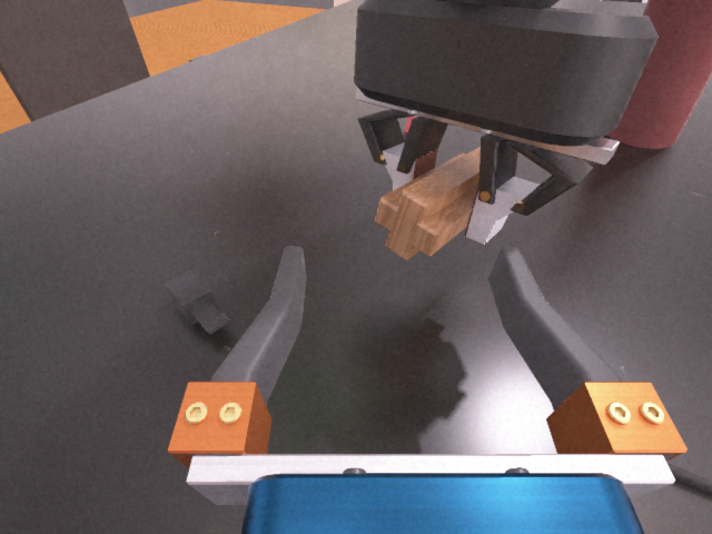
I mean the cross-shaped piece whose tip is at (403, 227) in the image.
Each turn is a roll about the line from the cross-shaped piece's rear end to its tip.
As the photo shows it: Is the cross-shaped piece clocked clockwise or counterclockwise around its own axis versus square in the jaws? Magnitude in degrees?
clockwise, 10.3°

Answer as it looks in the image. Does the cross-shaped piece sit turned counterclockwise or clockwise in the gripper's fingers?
clockwise

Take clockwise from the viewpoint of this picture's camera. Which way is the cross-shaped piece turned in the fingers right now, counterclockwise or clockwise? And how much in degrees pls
clockwise, 10.3°
